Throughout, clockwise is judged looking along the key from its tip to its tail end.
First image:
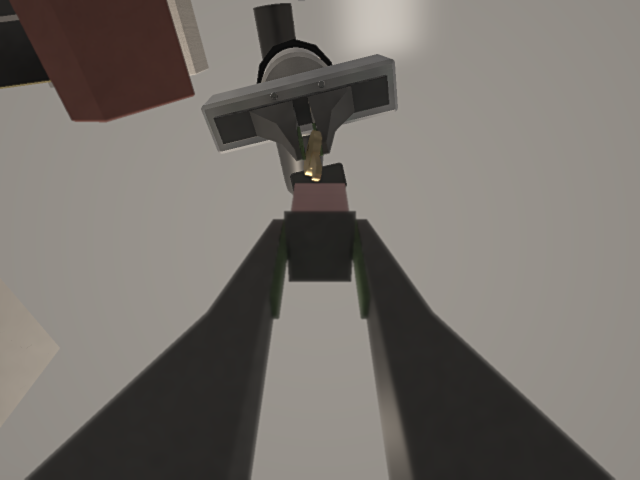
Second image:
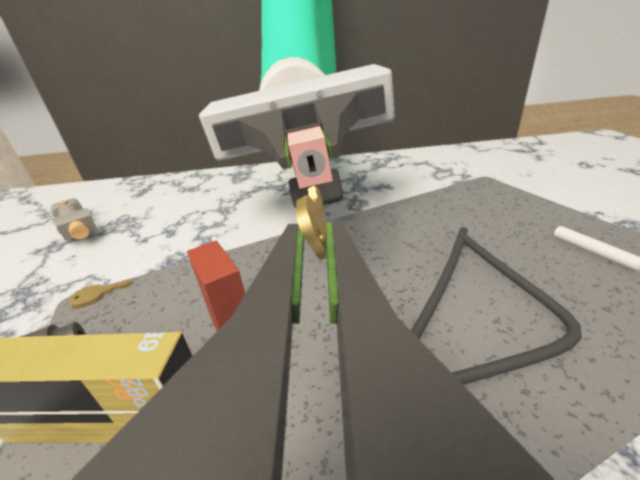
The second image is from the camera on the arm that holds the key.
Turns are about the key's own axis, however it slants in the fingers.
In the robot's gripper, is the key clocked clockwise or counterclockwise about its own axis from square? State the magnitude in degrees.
27° clockwise
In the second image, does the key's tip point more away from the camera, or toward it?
Away
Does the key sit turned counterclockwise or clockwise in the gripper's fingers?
Clockwise
